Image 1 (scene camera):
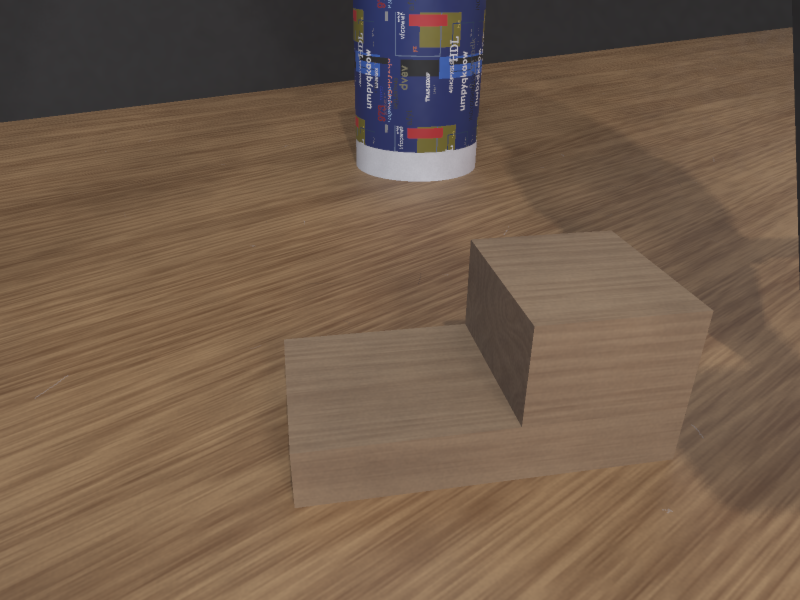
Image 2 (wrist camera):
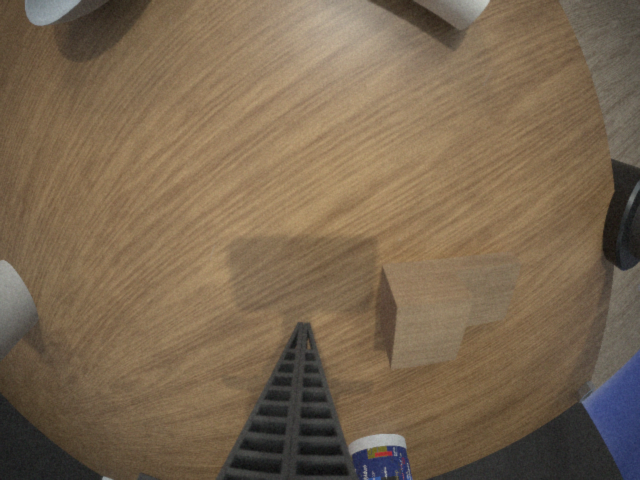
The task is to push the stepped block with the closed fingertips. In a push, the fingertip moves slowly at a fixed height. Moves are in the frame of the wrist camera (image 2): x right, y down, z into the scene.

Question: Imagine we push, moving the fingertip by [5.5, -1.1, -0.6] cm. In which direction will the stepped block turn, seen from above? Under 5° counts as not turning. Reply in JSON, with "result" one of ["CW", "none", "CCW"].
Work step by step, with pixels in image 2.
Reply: The push goes from [304, 325] to [413, 305].
In image 2, it goes mostly right.
The center of mass is at [440, 305]. Projected to the push's height, it's at [447, 317].
The push's line passes above the center of mass.
Pushing right, above the center of mass, turns it clockwise.
Answer: {"result": "CW"}

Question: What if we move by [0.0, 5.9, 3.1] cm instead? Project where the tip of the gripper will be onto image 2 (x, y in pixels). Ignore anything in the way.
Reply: [307, 392]

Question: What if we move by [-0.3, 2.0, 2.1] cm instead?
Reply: [301, 346]

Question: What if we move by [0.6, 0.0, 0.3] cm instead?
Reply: [316, 324]
